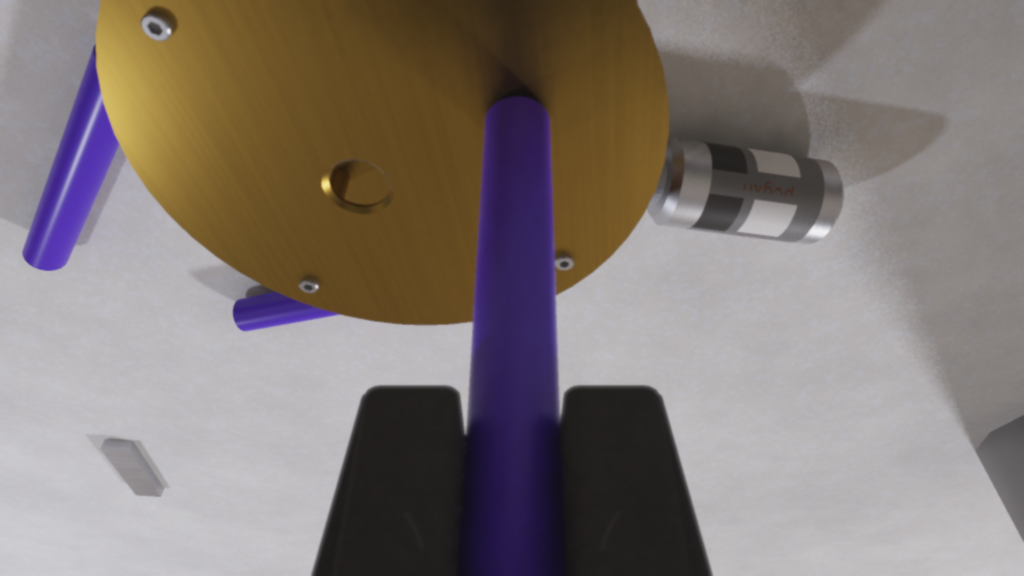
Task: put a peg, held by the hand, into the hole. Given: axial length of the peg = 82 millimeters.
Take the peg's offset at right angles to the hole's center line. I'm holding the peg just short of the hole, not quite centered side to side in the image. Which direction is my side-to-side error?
Rightward.
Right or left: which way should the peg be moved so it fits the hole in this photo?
left
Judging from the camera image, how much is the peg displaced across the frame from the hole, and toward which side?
27.0 mm toward the right
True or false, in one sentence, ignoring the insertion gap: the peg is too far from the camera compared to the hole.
False, it is not too far from the camera.
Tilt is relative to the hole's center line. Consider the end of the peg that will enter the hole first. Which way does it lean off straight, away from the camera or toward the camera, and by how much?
Toward the camera, 5.0°
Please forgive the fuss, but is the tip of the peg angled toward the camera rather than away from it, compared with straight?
Yes
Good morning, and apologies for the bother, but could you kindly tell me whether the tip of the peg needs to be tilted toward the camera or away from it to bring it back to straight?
Away
